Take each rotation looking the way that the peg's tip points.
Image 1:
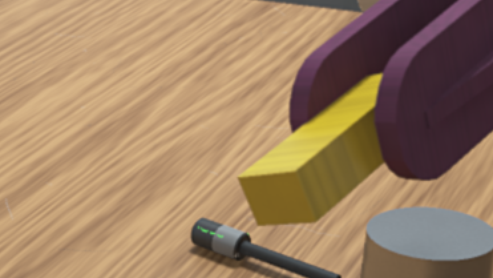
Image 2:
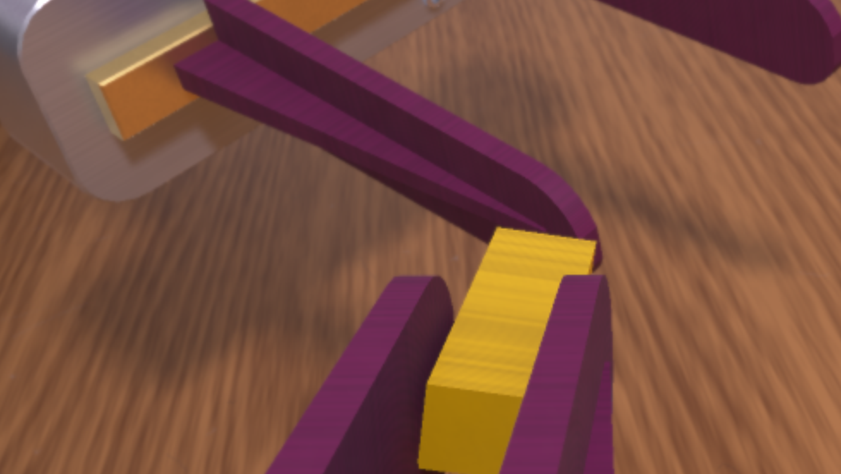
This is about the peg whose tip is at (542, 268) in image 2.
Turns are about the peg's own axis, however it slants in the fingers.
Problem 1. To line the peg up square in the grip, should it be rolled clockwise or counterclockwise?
Counterclockwise
